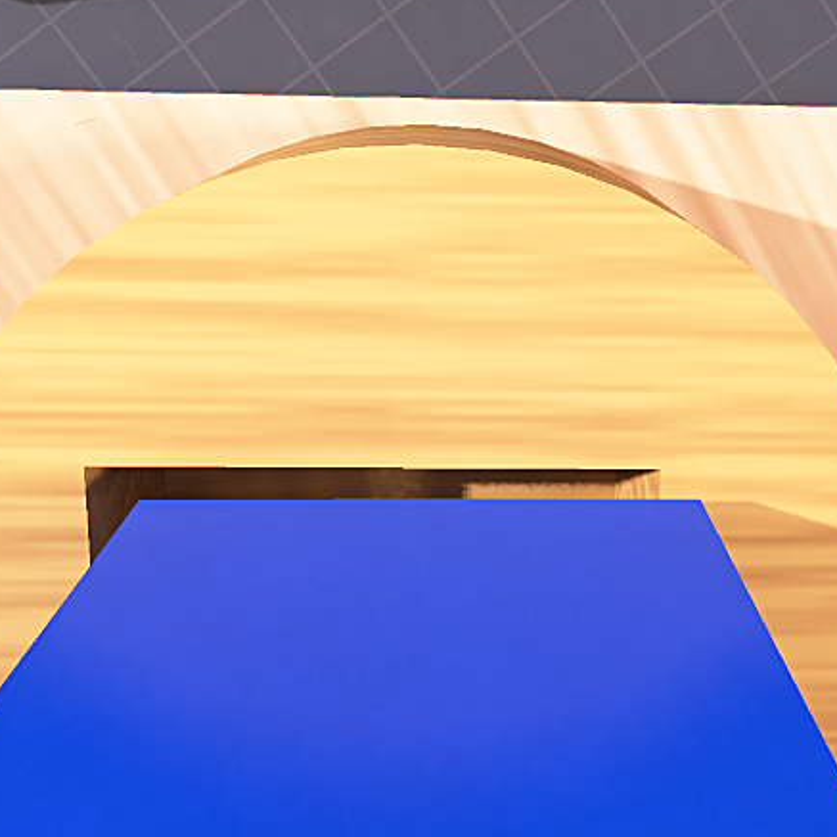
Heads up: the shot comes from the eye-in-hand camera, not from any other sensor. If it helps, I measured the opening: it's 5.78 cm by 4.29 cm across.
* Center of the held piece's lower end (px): (423, 680)
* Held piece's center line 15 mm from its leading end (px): (415, 780)
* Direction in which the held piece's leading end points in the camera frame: [-0.03, -0.21, 0.98]
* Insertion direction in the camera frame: [-0.04, -0.21, 0.98]
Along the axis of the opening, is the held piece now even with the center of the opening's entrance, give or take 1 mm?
No
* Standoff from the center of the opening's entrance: 3.7 mm
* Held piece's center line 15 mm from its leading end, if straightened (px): (417, 780)
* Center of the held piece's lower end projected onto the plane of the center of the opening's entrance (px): (424, 660)
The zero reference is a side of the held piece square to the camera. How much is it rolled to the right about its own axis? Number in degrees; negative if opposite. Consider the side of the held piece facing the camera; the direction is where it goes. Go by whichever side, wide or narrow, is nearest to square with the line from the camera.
-4.2
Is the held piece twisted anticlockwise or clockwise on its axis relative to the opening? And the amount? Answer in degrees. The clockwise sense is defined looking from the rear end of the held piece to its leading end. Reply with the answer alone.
0.6° anticlockwise
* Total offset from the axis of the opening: 5.0 mm
